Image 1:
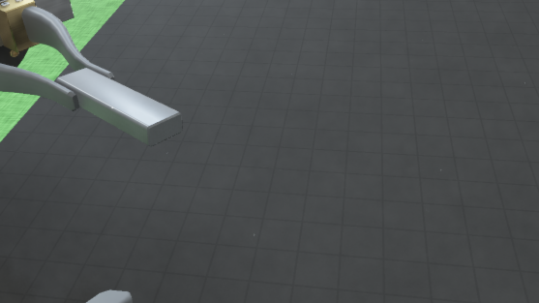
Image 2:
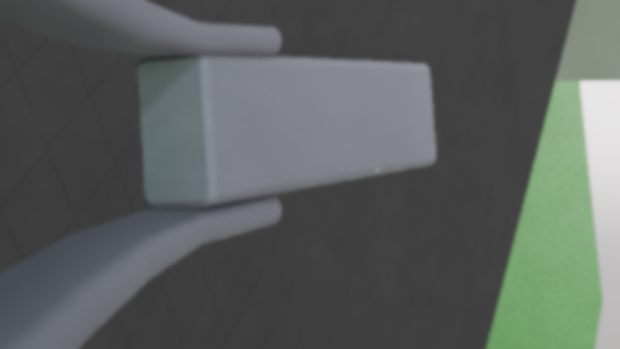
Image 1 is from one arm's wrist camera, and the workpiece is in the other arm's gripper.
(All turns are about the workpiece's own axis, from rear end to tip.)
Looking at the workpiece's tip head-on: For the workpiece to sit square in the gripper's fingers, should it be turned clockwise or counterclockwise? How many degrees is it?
5° counterclockwise
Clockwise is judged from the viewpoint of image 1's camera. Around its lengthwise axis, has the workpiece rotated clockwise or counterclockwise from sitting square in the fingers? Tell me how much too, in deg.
5° clockwise
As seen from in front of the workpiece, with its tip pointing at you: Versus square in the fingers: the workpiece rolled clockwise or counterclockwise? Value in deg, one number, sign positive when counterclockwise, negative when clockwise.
-5
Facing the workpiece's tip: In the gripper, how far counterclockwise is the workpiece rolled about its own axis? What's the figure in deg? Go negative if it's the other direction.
-5
